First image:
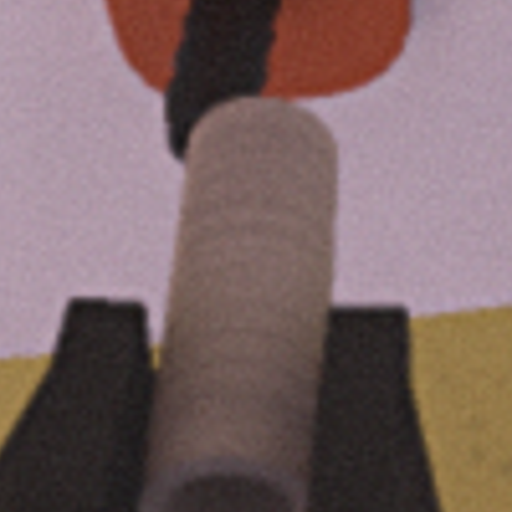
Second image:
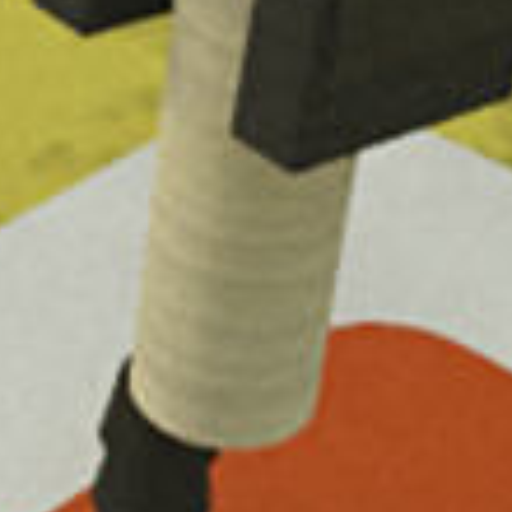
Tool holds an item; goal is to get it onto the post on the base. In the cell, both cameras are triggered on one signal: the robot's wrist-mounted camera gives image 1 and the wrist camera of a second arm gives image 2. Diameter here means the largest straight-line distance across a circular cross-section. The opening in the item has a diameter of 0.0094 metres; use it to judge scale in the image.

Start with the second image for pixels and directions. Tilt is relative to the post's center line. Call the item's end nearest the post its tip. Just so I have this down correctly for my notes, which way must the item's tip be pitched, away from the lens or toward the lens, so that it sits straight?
Toward

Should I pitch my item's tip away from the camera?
No.

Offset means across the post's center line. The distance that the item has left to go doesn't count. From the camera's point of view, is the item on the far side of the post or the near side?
The near side

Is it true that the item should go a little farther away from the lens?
Yes
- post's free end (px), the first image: (206, 140)
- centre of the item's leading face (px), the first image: (263, 154)
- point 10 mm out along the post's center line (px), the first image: (192, 210)
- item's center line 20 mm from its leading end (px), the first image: (249, 315)
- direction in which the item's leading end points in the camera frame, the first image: [-0.03, -0.48, 0.88]
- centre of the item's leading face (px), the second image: (222, 390)
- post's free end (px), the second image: (168, 376)
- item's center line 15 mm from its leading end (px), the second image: (247, 218)
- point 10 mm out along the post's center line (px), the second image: (184, 261)
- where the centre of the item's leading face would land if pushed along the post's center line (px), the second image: (218, 413)
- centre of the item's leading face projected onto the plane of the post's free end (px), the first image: (265, 140)
